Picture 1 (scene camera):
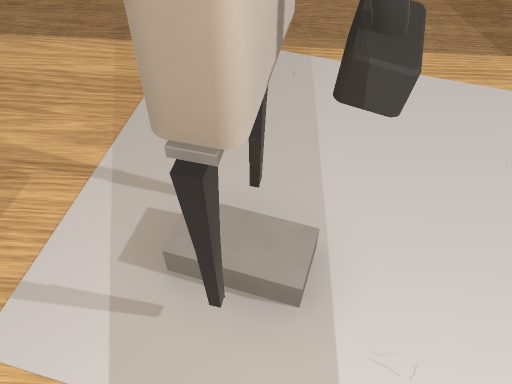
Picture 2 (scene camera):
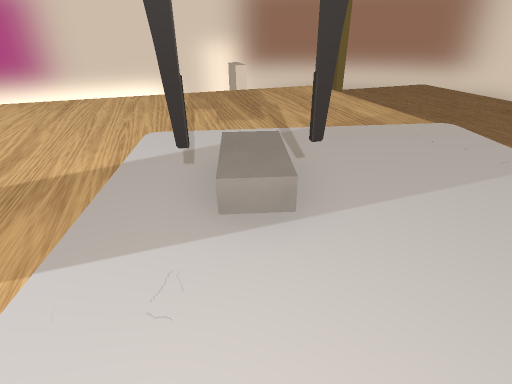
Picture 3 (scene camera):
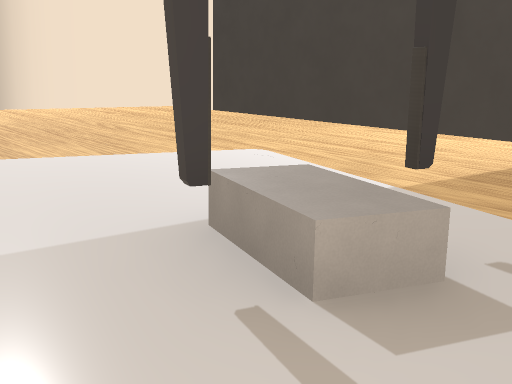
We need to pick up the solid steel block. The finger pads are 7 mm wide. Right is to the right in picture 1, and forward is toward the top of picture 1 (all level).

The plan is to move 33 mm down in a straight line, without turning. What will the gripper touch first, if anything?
The table
